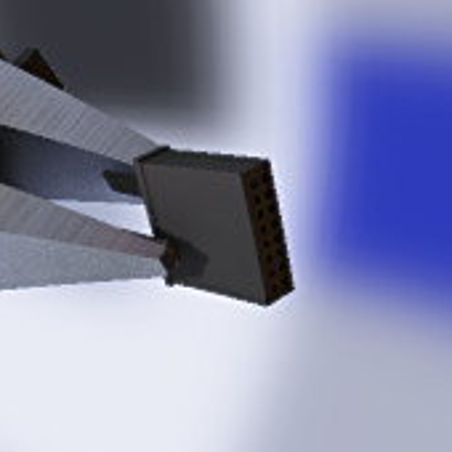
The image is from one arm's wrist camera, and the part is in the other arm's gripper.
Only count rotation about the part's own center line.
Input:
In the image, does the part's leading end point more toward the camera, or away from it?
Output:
toward
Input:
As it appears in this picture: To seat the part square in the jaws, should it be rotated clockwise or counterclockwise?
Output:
counterclockwise
